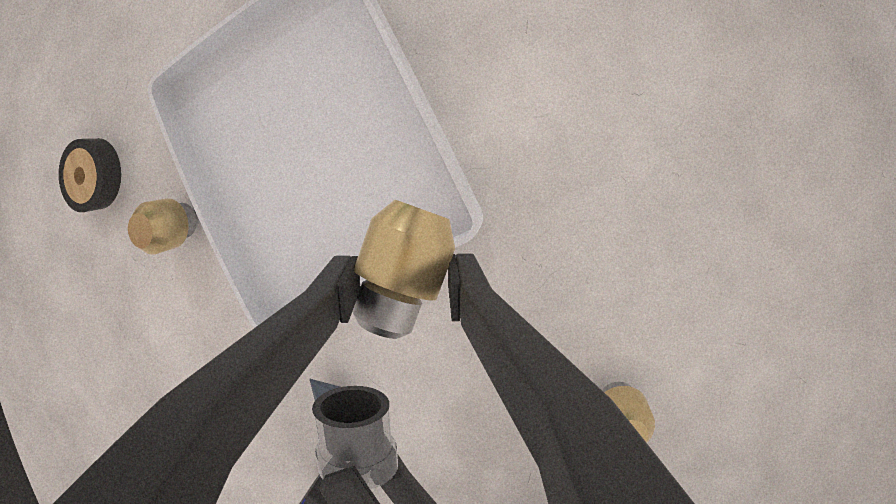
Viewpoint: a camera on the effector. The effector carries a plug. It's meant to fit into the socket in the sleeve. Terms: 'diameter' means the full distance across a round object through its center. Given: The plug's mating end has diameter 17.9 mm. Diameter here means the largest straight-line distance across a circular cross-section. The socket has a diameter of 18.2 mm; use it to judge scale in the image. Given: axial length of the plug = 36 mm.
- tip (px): [379, 329]
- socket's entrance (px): [350, 405]
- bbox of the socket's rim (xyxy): [320, 390, 381, 422]
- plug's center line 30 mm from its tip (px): [414, 229]
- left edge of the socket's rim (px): [320, 407]
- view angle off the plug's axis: 75.5°
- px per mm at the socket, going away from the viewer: 1.8
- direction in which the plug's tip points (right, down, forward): [-0.34, 0.94, 0.06]
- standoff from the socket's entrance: 22.8 mm
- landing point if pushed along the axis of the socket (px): [383, 397]
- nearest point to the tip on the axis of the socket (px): [343, 336]
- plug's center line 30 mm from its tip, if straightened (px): [373, 226]
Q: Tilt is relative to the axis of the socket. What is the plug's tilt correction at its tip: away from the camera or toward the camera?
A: The tip needs 7.9° away from the camera.
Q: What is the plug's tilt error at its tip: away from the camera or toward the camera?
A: The tip is off by 7.9° toward the camera.
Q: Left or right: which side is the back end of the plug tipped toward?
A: Right
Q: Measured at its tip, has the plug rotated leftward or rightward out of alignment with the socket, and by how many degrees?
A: Leftward, 22.5°
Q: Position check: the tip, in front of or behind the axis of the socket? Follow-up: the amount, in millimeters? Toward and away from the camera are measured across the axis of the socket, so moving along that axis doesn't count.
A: behind, 2.9 mm
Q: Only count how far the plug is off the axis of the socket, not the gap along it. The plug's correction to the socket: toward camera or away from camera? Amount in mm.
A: Toward camera, 2.9 mm.
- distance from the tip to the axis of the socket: 10.5 mm
